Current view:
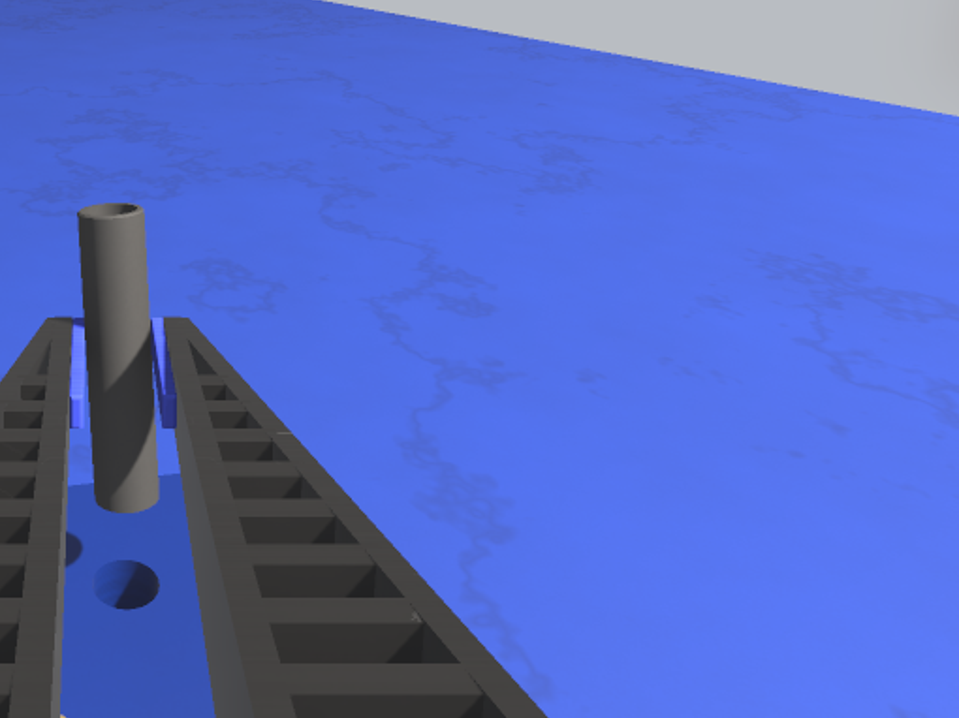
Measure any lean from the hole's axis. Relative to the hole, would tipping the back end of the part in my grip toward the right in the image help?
Yes
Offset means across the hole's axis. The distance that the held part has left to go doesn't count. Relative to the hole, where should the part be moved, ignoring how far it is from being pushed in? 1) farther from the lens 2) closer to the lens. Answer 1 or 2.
2
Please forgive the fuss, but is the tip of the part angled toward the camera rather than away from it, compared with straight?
Yes
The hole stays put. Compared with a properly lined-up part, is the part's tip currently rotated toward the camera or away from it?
The tip is rotated 9° toward the camera.
